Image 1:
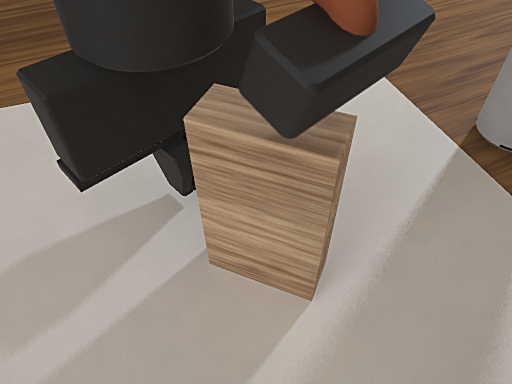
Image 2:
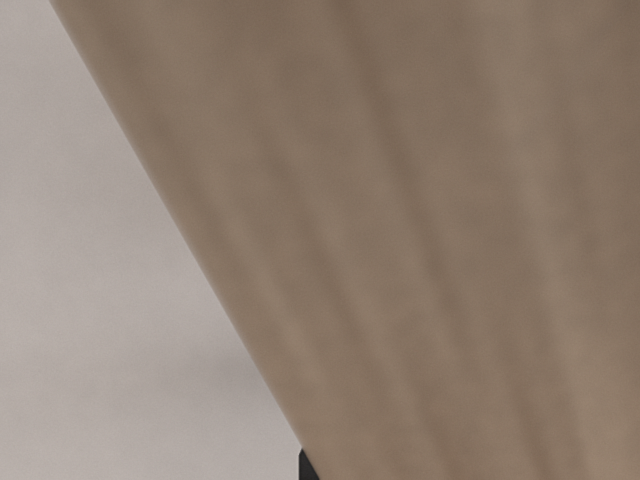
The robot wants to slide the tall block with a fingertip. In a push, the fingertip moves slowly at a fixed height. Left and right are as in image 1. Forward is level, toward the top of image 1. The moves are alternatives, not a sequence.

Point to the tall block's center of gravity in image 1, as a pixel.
(268, 204)

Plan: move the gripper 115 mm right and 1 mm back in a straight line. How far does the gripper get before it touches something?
About 40 mm

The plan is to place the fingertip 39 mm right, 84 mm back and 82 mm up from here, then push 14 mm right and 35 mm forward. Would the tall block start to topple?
Yes
